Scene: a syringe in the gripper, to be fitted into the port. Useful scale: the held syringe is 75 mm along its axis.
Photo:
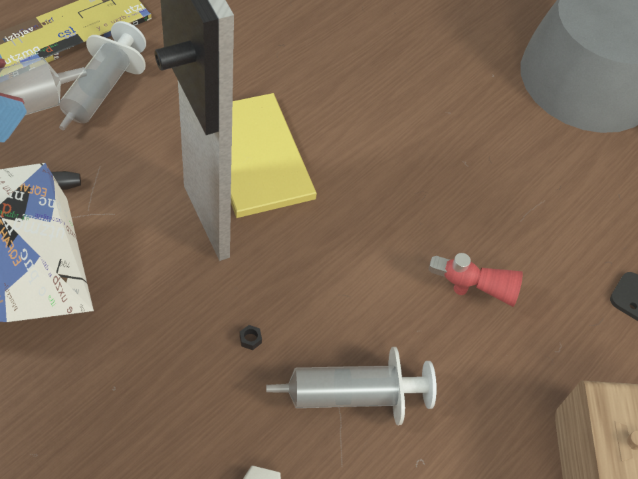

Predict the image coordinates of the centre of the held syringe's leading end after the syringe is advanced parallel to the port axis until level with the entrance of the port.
x=152, y=53
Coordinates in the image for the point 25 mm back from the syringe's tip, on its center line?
x=17, y=90
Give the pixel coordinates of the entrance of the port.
x=157, y=60
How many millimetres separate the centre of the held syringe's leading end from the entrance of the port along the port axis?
26 mm
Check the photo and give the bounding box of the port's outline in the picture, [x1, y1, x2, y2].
[155, 54, 159, 66]
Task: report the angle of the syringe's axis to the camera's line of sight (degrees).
80°
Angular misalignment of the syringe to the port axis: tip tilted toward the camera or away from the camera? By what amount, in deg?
Away, 3°
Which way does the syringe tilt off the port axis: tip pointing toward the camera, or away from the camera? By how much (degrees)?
Away, 3°
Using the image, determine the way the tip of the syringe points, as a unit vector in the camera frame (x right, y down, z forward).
[0.87, -0.34, 0.34]
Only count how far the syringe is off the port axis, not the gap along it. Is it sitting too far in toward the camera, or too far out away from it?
Too far out away from it
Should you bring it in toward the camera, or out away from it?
In toward the camera
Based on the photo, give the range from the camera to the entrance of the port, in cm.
33.4 cm
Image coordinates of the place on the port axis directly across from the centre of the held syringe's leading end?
x=89, y=78
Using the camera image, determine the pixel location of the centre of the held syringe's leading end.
x=85, y=71
